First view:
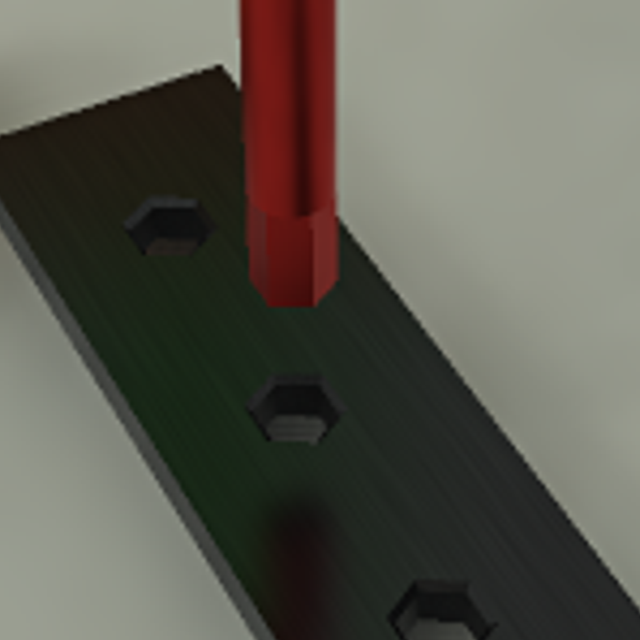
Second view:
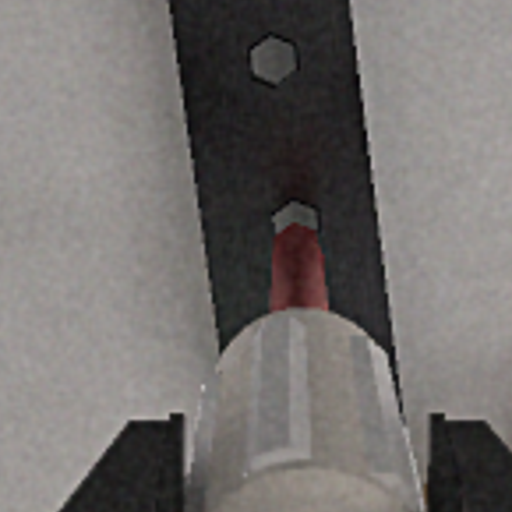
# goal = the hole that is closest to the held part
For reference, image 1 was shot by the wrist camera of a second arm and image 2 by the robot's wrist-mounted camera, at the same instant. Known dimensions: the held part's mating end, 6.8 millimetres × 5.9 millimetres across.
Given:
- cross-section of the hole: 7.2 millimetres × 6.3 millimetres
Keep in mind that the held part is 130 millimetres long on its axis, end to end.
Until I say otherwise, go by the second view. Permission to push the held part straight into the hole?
Yes. It's lined up and straight, so push it straight in.
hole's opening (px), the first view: (295, 407)
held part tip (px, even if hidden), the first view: (293, 283)
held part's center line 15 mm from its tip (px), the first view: (290, 134)
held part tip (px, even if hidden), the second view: (296, 244)
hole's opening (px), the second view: (296, 225)
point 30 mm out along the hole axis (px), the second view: (297, 267)
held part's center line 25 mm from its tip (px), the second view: (298, 281)
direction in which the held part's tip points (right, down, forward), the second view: [-0.02, -0.16, 0.99]
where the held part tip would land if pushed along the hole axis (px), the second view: (296, 226)
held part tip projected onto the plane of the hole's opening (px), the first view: (295, 407)
